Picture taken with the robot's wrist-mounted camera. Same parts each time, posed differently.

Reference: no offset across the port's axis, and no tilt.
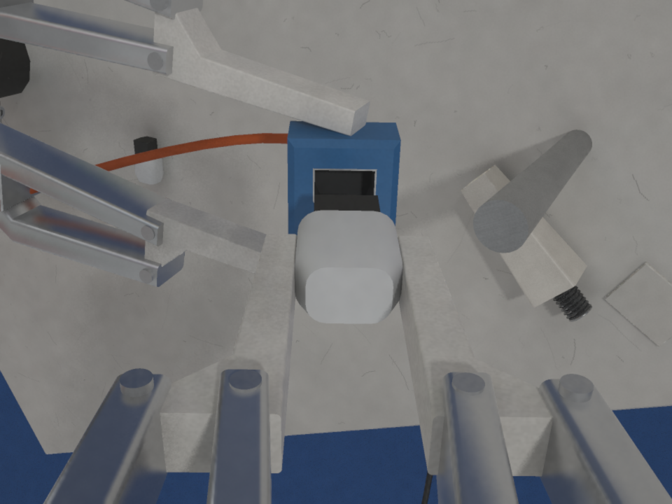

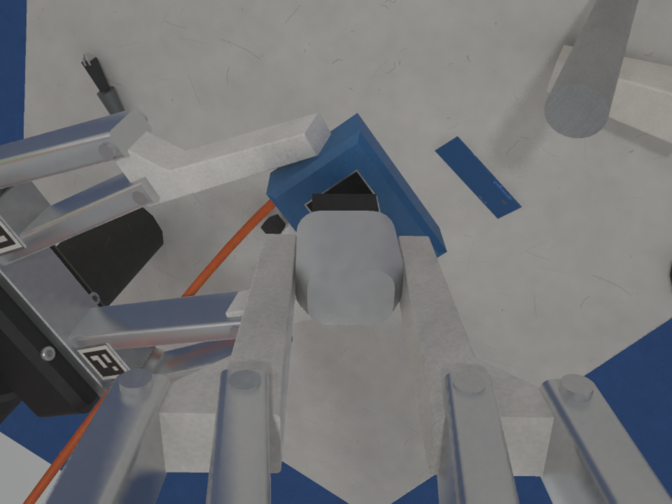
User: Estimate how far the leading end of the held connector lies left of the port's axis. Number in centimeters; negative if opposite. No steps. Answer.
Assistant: +0.10
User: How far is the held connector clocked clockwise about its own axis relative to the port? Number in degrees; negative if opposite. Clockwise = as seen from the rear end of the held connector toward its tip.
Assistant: +36.5
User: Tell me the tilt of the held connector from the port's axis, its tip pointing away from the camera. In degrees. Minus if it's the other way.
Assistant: -1.4
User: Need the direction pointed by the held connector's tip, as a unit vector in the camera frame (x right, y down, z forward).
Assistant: [-0.03, -0.47, 0.88]

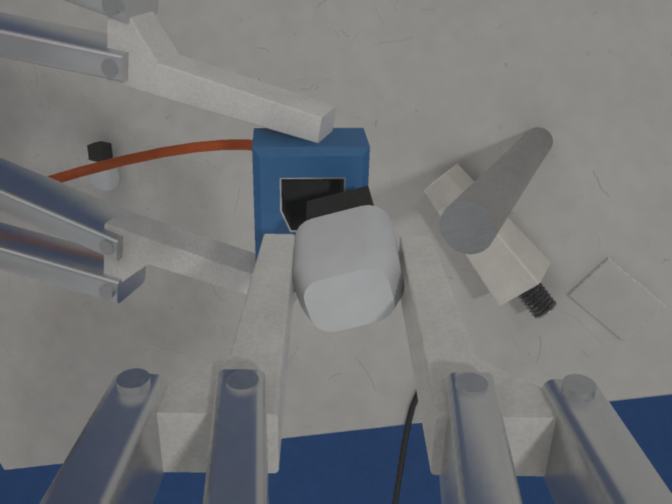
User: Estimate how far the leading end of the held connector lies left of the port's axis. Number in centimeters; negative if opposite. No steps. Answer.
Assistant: -0.69
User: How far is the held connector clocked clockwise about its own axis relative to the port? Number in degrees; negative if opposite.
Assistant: -17.0
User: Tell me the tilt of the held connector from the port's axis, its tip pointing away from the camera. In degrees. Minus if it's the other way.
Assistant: -2.6
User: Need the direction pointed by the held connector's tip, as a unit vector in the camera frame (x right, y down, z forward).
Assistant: [-0.01, -0.50, 0.87]

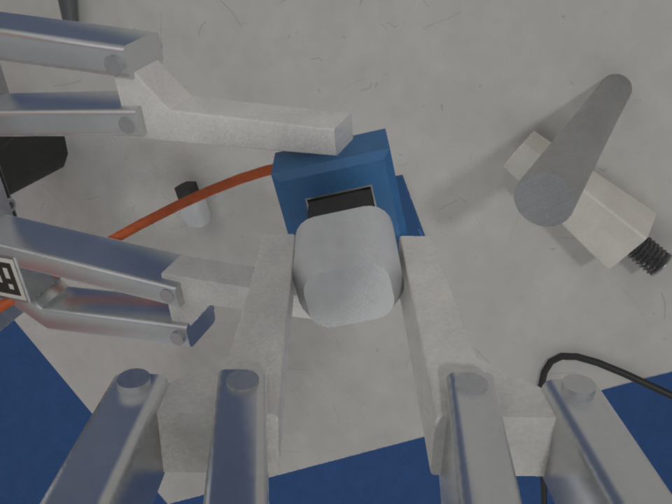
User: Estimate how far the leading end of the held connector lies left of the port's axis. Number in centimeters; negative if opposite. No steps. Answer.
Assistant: -0.01
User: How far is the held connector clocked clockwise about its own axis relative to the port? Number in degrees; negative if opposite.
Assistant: 0.0
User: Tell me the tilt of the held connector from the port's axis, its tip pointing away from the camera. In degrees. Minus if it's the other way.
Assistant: 0.0
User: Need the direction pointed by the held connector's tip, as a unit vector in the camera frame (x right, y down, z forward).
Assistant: [0.00, -0.45, 0.89]

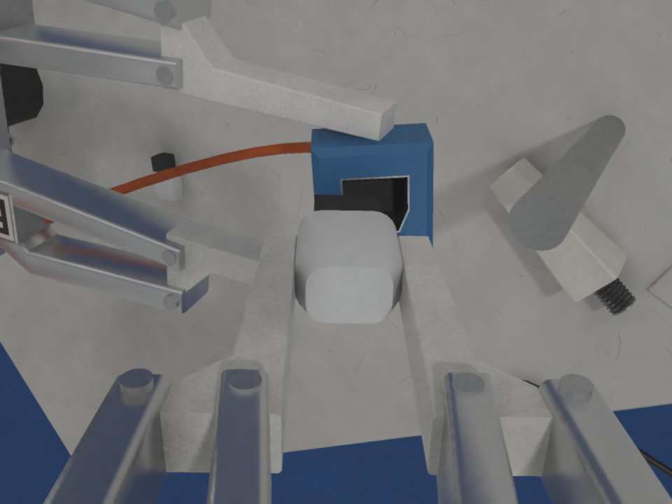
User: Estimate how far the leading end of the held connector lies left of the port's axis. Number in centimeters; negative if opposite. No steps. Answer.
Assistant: +0.72
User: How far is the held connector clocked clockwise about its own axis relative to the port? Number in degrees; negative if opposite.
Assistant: +4.2
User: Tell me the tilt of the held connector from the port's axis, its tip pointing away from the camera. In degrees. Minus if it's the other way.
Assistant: 0.0
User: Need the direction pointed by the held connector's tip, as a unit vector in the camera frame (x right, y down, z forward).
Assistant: [0.00, -0.44, 0.90]

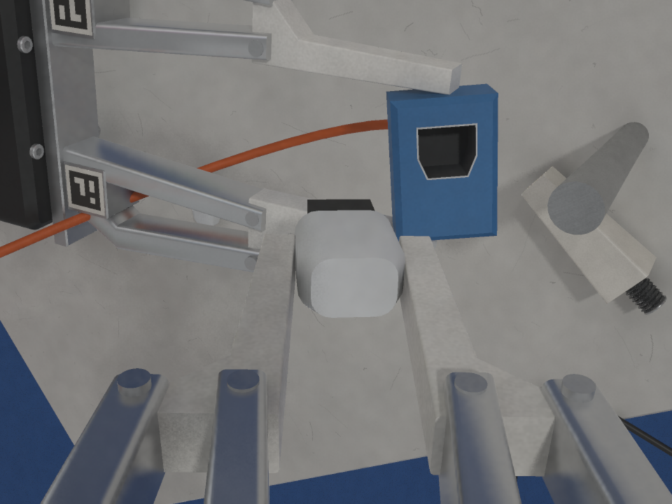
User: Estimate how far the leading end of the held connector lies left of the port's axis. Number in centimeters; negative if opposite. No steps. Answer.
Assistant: +2.98
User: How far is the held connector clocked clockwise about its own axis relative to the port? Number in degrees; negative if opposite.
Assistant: +5.5
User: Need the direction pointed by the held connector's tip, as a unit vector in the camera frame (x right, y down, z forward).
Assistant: [-0.08, -0.37, 0.93]

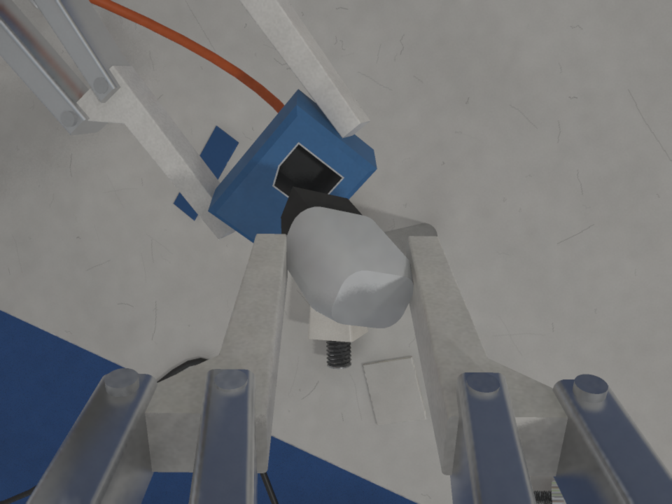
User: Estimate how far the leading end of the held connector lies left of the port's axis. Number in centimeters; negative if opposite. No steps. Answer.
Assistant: -0.17
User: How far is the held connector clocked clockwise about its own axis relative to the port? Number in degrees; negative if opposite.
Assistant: -17.6
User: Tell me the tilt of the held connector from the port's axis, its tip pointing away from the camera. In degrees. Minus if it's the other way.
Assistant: -2.7
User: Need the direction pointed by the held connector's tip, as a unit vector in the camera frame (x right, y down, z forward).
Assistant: [-0.37, -0.49, 0.78]

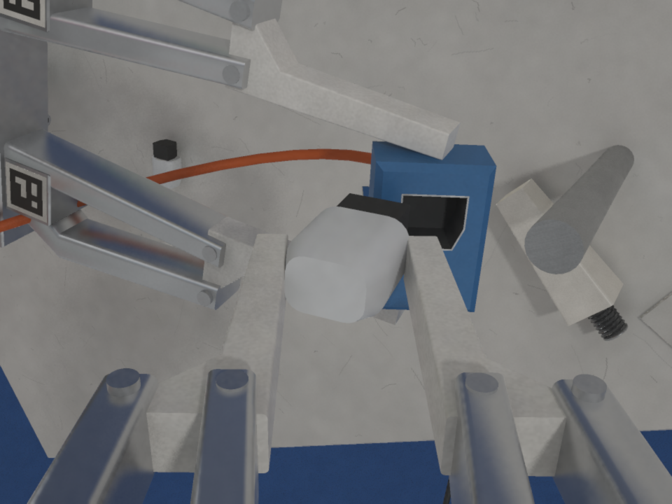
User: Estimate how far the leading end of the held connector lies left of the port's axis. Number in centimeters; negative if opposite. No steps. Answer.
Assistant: +1.22
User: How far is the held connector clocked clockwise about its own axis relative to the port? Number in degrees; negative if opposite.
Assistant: +0.9
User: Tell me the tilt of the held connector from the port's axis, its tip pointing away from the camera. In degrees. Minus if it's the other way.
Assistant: +7.3
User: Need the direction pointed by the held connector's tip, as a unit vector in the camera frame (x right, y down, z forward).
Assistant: [0.35, -0.39, 0.85]
